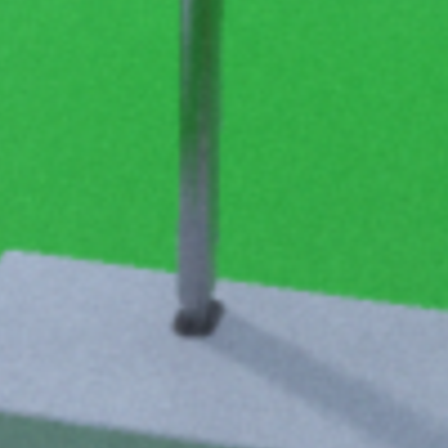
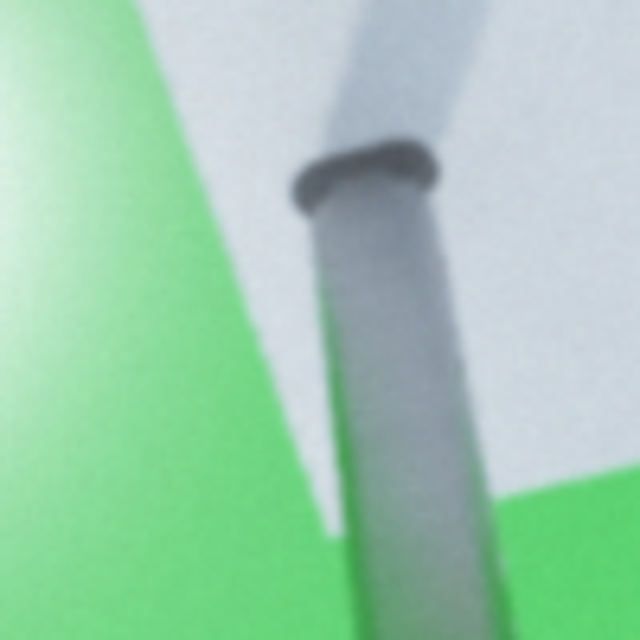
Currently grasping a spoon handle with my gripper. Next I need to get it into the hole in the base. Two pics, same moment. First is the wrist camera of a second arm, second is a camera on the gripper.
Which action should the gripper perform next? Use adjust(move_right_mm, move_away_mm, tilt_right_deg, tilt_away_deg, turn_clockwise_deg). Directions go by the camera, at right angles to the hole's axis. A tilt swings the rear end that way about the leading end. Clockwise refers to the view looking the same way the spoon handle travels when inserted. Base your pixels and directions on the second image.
adjust(-0.1, -0.1, 0, 0, 0)
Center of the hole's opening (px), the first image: [198, 317]
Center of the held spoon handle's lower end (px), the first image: [197, 314]
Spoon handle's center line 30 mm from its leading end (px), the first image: [200, 90]
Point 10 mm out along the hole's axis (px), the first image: [199, 246]
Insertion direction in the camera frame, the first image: [-0.02, 0.79, 0.62]
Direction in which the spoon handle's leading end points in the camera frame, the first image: [-0.02, 0.79, 0.62]
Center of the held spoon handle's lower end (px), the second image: [367, 187]
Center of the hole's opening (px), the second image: [364, 182]
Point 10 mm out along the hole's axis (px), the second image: [378, 275]
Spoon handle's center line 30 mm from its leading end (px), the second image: [415, 506]
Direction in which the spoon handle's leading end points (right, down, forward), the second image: [0.00, -0.41, 0.91]
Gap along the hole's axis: 0.4 mm
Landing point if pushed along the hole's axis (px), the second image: [366, 183]
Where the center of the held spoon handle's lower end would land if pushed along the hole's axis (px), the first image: [197, 317]
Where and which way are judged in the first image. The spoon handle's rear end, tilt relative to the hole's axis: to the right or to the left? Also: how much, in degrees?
0°
